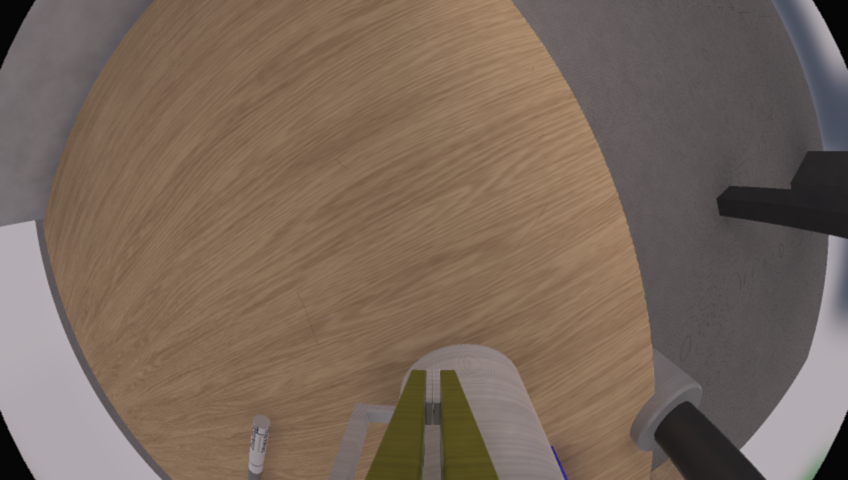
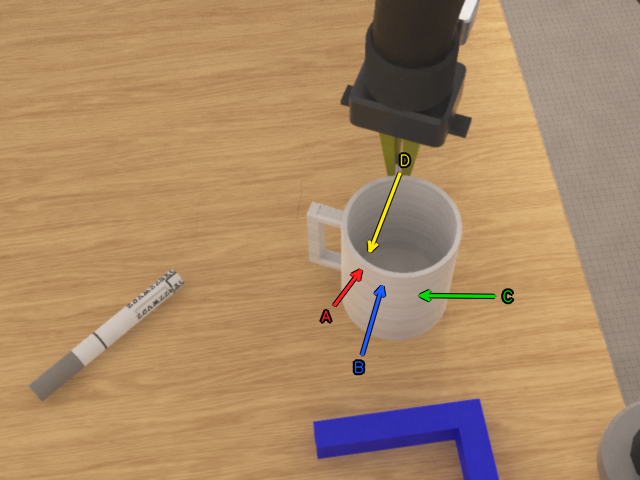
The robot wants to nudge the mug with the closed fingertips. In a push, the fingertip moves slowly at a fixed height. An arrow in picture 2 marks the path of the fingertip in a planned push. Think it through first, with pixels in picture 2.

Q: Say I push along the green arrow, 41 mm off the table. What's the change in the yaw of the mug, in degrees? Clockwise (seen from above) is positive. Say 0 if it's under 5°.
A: Center of mass: (389, 263)
Path: (493, 296) to (421, 295)
Looking along the push, its line passes 26 mm left of the center of mass.
Pushing on the left turns it clockwise.
Answer: 14
